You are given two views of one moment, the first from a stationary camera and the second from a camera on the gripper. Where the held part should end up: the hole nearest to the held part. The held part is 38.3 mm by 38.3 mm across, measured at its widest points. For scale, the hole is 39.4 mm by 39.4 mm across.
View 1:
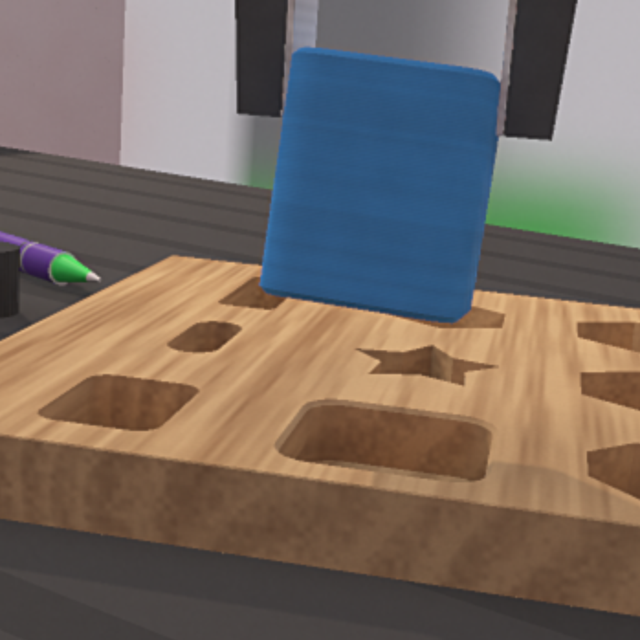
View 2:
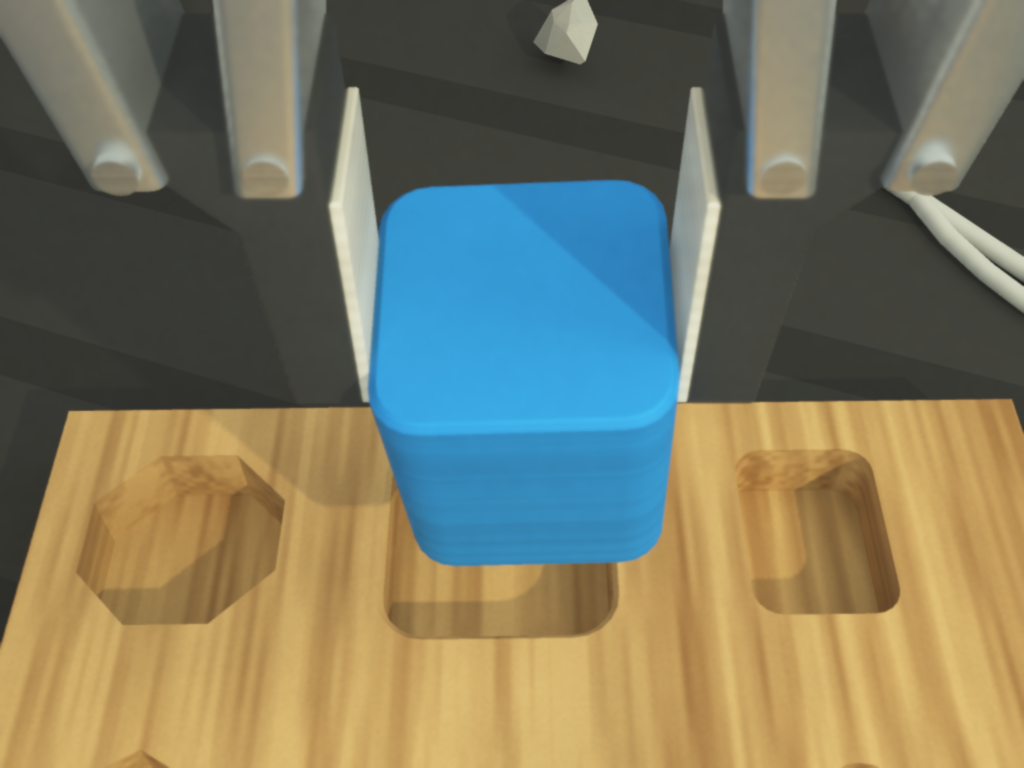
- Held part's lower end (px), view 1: [369, 303]
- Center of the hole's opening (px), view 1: [390, 436]
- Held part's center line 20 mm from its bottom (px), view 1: [384, 201]
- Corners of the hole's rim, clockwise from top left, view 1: [314, 397], [495, 420], [483, 484], [270, 455]
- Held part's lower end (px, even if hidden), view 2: [537, 453]
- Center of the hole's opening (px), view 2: [498, 531]
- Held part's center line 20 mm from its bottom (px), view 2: [531, 391]
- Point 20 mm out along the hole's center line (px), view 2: [495, 467]
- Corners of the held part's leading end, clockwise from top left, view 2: [429, 361], [643, 354], [657, 557], [420, 562]
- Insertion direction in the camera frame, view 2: [0.01, 0.63, 0.78]
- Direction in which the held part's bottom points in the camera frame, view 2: [0.05, 0.51, 0.86]
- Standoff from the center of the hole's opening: 26.1 mm
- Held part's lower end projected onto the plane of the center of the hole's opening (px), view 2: [537, 539]
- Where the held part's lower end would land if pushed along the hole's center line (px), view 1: [357, 429]
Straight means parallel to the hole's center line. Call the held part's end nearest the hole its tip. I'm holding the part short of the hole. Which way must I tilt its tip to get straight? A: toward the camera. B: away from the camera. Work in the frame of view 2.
A
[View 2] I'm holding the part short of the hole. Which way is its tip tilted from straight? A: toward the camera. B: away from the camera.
B
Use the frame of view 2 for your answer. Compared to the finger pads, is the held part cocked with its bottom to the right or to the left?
Right
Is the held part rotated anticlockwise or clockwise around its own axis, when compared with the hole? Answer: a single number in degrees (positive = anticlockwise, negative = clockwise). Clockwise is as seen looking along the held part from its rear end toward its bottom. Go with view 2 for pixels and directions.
0
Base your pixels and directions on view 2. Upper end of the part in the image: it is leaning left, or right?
left
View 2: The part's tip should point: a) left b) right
a
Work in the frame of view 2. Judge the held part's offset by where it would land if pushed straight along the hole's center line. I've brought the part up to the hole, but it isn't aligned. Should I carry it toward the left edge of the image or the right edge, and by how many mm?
The left edge, 6.9 mm
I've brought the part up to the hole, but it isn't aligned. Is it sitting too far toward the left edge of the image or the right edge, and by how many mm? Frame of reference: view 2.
The right edge, 6.9 mm
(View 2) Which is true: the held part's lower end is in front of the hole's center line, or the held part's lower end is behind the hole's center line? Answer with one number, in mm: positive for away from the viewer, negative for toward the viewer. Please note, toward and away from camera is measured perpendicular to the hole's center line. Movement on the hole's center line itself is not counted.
-1.8
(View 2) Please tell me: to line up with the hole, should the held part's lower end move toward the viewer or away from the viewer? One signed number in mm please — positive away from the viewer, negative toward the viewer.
1.8
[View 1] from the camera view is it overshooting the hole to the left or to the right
to the left
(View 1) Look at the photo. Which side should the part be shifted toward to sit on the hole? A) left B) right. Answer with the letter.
B
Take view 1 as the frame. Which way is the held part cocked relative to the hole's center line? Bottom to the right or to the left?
Left
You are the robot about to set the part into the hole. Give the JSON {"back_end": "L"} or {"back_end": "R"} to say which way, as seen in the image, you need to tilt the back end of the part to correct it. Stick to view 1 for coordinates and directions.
{"back_end": "L"}
